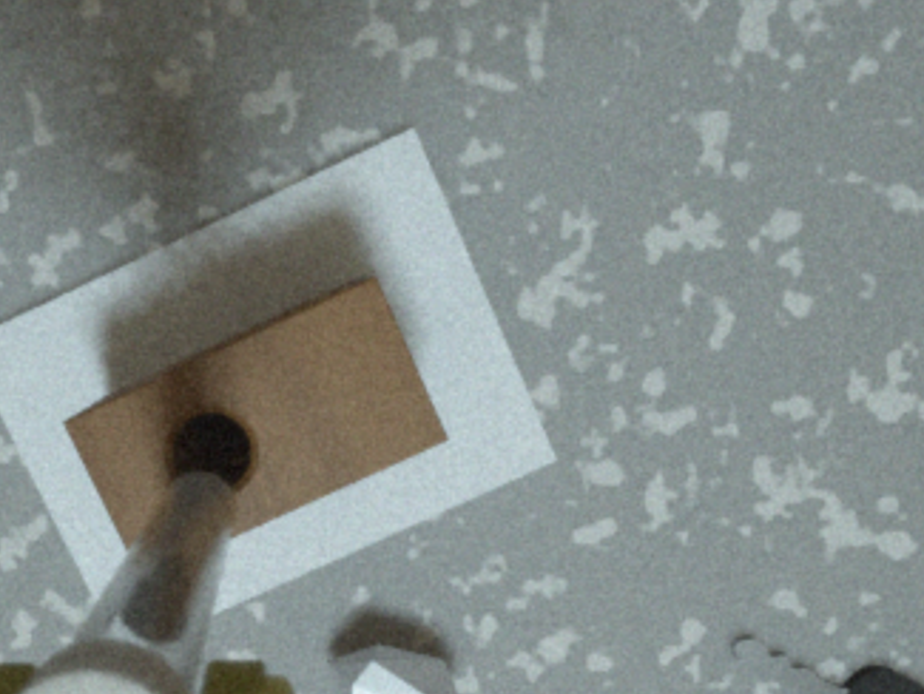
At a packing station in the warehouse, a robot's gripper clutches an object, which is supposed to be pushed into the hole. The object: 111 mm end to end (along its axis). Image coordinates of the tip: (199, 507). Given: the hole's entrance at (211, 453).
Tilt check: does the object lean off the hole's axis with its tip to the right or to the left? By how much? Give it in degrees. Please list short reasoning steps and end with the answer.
Tip at (199, 507)
50 mm back along its center line: (170, 577)
If it were straight, that would be at (170, 581)
The difference has a component of 0.0 px to the left
At about 7.41 px/mm, that's 0.0 / 7.41 = 0.0 mm
Its back end leans asin(0.0 / 50) = 0° that way
=> 0°
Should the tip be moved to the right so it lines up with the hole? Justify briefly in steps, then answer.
Tip at (199, 507), hole at (211, 453)
Gap along the axis ≈ 6.1 mm
Pushed straight in, it lands at (202, 500)
Its miss has a component of 9.5 px to the left
Scale that way ≈ 5.42 px/mm
Offset = 9.5 / 5.42 = 1.8 mm
=> Yes
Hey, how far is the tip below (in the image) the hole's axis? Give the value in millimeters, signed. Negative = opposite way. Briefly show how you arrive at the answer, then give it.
Tip at (199, 507), hole at (211, 453)
Gap along the axis ≈ 6.1 mm
Pushed straight in, it lands at (202, 500)
Its miss has a component of 47.3 px toward the bottom of the picture
Scale that way ≈ 5.34 px/mm
Offset = 47.3 / 5.34 = 8.9 mm
=> 8.9
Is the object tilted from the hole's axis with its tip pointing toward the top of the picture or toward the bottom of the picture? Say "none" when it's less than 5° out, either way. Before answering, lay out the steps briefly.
Tip at (199, 507)
50 mm back along its center line: (170, 577)
If it were straight, that would be at (170, 581)
The difference has a component of 3.7 px toward the top of the picture
At about 7.2 px/mm, that's 3.7 / 7.2 = 0.5 mm
Its back end leans asin(0.5 / 50) = 1° that way, so its tip points toward the bottom of the picture
=> none
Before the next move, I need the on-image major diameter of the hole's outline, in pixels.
81 px
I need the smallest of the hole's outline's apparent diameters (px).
79 px
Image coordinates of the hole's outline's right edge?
(251, 453)
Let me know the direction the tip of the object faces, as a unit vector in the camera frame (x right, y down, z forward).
[0.01, -0.15, 0.99]
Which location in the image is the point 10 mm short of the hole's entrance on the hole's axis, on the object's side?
(207, 461)
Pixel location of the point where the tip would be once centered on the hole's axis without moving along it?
(209, 458)
